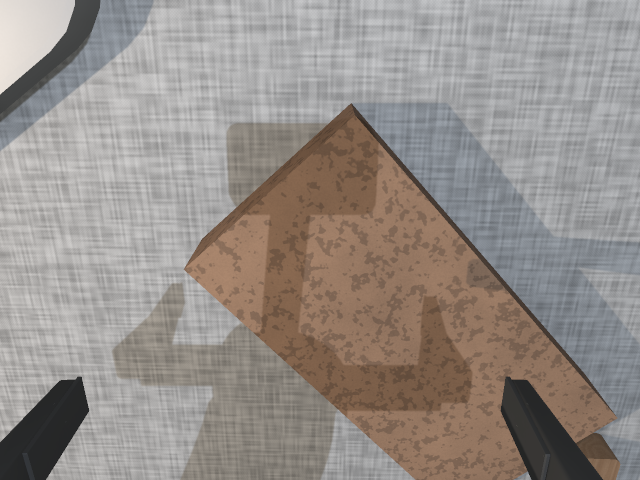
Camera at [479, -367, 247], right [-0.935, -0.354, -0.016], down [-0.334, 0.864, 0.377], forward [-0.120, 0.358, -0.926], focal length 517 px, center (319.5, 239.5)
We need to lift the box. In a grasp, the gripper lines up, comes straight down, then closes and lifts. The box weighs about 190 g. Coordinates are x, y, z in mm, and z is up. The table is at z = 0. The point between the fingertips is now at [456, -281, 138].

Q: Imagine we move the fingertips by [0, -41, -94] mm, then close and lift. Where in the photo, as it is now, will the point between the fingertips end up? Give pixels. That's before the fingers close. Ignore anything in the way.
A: [342, 162]

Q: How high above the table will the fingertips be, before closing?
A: 43 mm

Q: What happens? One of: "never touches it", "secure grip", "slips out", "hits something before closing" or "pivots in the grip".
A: never touches it

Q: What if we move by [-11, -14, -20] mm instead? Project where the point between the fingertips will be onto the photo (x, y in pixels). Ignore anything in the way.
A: [348, 322]

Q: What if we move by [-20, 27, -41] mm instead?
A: [326, 391]

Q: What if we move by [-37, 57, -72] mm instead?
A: [338, 408]

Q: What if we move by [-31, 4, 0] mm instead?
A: [395, 440]

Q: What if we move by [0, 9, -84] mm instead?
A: [298, 279]

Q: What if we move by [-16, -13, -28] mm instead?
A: [362, 316]

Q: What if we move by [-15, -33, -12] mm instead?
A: [390, 286]

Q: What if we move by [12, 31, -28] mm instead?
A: [233, 398]
